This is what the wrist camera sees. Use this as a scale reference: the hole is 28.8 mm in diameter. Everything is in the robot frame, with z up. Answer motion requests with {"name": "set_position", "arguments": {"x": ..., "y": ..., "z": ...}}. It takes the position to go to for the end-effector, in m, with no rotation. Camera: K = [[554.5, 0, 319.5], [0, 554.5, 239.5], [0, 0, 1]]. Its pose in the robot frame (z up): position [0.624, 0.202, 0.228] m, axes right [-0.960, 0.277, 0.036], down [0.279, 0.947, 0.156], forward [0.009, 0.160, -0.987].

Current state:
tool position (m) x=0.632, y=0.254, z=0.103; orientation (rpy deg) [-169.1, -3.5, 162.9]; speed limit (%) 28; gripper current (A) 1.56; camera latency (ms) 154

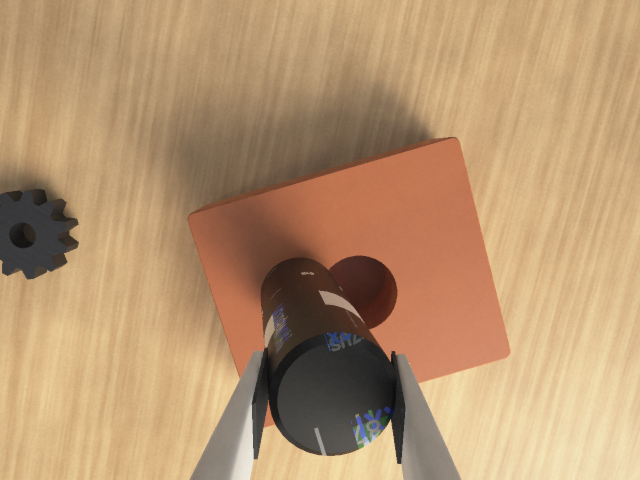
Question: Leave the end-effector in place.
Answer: {"name": "set_position", "arguments": {"x": 0.632, "y": 0.254, "z": 0.103}}
